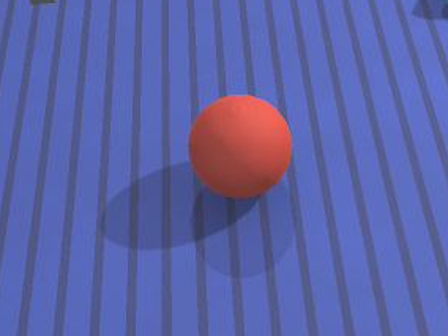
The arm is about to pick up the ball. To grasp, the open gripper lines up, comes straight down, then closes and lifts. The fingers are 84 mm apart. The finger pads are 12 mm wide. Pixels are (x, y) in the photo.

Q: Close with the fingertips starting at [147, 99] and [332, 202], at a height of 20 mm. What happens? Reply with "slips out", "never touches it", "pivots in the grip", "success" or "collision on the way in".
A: success
